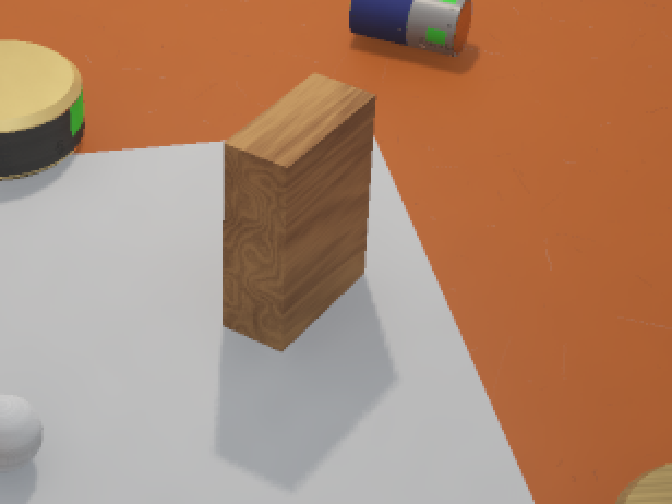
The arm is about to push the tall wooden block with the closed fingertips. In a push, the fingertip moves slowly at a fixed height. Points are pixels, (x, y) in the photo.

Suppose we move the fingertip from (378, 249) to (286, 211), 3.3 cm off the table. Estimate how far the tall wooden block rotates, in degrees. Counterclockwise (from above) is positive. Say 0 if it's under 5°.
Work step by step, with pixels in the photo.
In the photo, it goes mostly left.
The center of mass is at (298, 212). Projected to the push's height, it's at (297, 240).
The push's line passes above the center of mass.
Pushing left, above the center of mass, turns it counterclockwise.
Answer: 43
